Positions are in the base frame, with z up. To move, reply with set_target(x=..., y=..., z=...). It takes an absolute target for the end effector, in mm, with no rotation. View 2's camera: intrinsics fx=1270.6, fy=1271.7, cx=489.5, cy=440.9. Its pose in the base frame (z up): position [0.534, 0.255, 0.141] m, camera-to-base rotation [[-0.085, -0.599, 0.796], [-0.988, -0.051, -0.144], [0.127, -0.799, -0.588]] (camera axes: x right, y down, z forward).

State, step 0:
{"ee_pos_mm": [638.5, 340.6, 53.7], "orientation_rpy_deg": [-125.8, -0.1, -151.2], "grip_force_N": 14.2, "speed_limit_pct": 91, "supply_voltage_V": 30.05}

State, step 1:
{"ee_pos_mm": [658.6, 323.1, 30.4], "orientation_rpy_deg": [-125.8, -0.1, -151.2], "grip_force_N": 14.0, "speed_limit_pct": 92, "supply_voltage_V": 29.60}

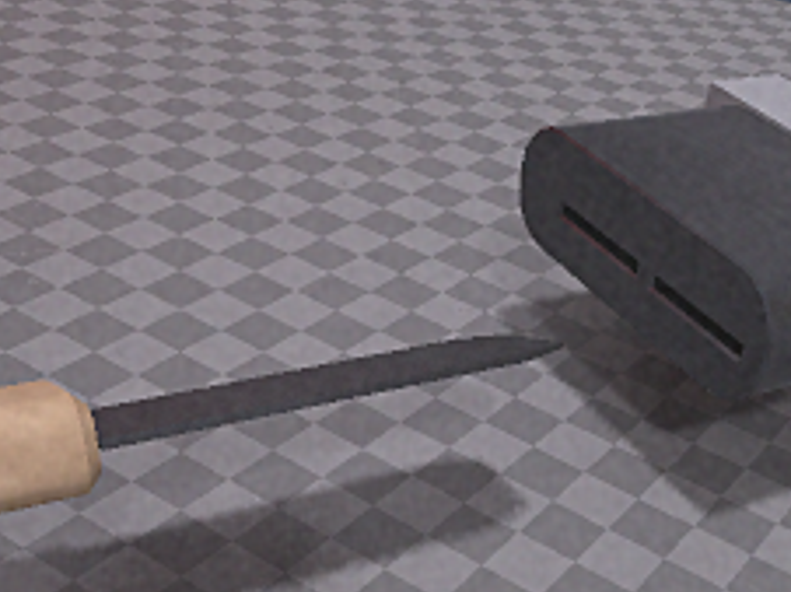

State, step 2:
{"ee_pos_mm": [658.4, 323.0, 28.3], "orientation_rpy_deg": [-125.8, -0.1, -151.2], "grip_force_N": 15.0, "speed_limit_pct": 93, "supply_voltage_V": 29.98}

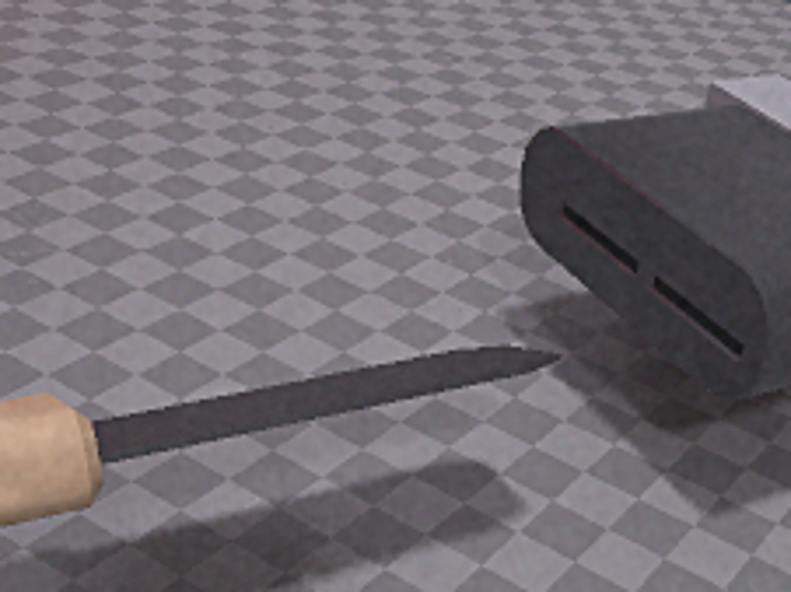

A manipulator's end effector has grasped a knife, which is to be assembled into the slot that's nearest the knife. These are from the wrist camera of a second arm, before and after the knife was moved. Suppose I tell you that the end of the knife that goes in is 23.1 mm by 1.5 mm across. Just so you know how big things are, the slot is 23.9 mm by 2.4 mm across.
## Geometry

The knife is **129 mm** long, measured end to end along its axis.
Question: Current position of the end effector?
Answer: [658.4, 323.0, 28.3]
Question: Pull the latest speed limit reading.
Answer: 93%
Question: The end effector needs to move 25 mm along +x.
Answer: set_target(x=683.4, y=323.0, z=28.3)
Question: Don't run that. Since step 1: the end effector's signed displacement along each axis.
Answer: [-0.2, -0.1, -2.1]
